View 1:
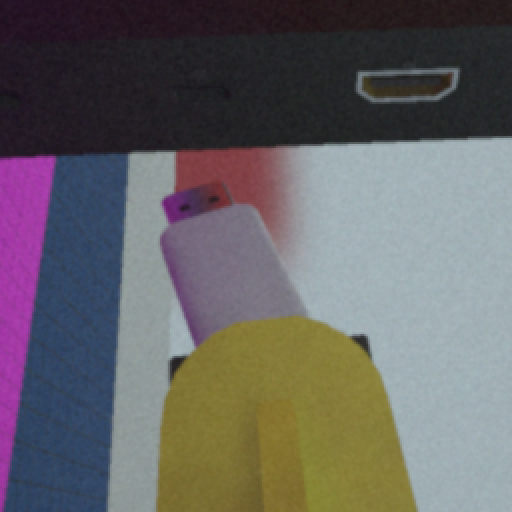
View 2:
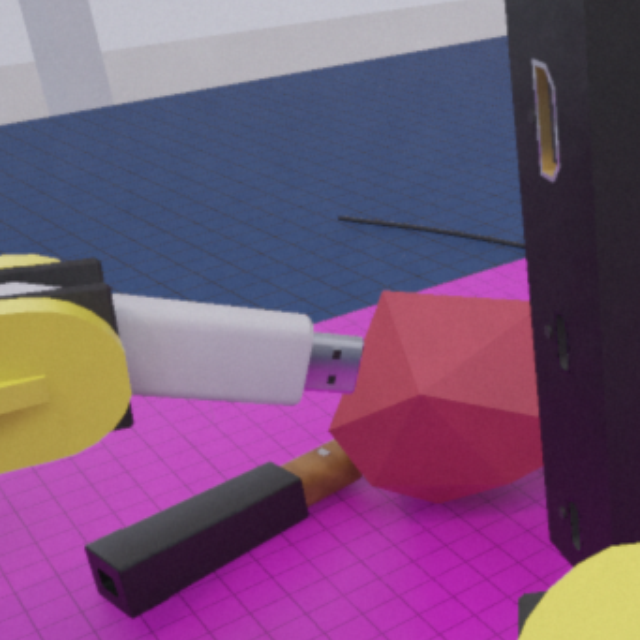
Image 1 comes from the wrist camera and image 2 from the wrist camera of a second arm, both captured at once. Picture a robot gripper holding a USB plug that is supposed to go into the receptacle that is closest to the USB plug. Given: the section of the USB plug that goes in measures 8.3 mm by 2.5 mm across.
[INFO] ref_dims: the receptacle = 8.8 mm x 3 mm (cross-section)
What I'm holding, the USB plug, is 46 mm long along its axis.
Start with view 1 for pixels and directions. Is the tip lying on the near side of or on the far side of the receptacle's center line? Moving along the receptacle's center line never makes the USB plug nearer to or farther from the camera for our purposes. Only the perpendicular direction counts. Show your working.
View 1: tip at (193, 194), receptacle at (202, 93)
View 2: tip at (357, 365), receptacle at (562, 342)
Let g be the gap along the axis, d the offset away from view 1's camera, and s the offset to the right in view 1
s ≈ -0.2 mm
In view 1 it looks 12.5 mm out along the axis: 0.66 g + 0.75 d = 12.5
In view 2 it looks 27.3 mm out along the axis: 0.93 g - 0.29 d - 0.23 s = 27.3
Solving: g = 27.1 mm, d = -7.2 mm
Answer: Near side

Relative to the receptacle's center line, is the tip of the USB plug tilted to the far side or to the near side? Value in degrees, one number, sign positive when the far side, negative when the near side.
9
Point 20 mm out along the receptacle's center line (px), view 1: (195, 189)
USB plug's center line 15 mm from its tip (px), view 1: (229, 278)
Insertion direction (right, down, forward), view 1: [-0.06, -0.75, 0.66]
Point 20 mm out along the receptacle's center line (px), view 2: (427, 378)
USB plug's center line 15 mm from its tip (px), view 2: (238, 355)
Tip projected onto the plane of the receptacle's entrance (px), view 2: (540, 319)
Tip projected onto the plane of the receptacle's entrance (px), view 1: (203, 57)
